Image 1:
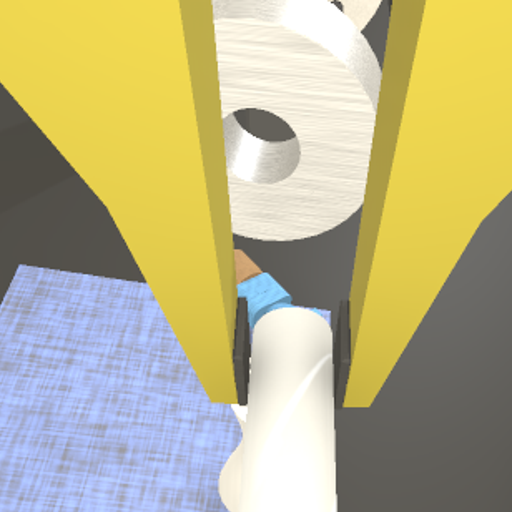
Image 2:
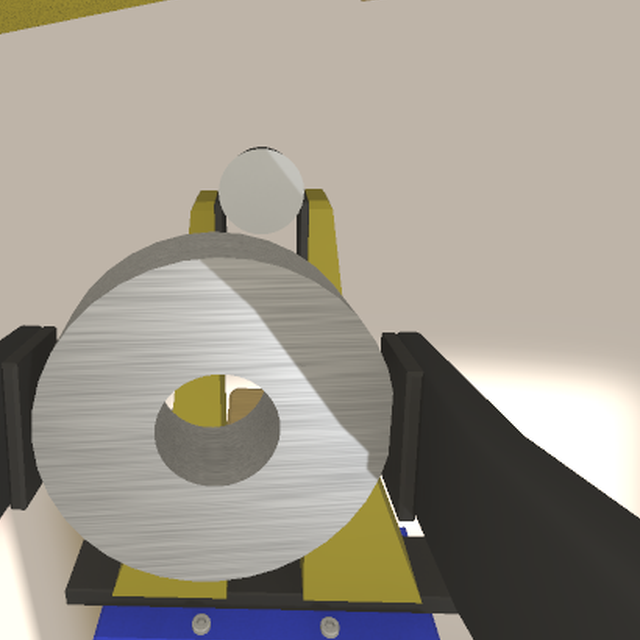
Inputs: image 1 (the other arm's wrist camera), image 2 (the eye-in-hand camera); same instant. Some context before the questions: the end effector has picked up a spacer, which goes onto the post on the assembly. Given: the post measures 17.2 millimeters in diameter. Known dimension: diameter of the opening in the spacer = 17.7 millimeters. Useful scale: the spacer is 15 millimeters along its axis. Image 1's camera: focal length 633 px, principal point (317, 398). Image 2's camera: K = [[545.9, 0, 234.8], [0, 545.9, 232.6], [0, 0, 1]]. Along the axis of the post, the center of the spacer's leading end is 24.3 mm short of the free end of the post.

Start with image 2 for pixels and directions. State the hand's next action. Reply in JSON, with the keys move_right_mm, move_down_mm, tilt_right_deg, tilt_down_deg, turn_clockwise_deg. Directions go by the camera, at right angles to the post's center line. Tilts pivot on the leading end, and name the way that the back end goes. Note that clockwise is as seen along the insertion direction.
{"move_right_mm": 7.7, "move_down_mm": -29.7, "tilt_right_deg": -7, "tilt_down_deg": -6, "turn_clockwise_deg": 0}
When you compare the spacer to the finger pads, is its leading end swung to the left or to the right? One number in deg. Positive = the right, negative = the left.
-7
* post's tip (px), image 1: (292, 336)
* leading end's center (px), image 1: (257, 148)
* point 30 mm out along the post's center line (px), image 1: (295, 248)
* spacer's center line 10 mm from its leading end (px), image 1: (266, 119)
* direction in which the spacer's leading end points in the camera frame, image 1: [-0.13, 0.83, -0.54]
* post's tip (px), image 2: (261, 192)
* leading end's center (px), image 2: (213, 379)
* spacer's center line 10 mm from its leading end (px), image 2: (216, 413)
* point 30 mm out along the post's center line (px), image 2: (261, 203)
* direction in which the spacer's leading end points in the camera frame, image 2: [-0.08, -0.23, 0.97]
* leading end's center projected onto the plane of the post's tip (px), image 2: (223, 333)
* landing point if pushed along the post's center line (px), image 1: (250, 220)
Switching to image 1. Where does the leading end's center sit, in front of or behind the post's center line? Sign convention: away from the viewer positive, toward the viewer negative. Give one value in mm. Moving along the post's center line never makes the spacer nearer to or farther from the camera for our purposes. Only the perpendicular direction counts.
-29.2
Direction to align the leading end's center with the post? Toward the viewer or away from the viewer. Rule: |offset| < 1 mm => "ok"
away
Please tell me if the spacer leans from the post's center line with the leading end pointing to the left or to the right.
left
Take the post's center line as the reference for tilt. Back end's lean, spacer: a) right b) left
a
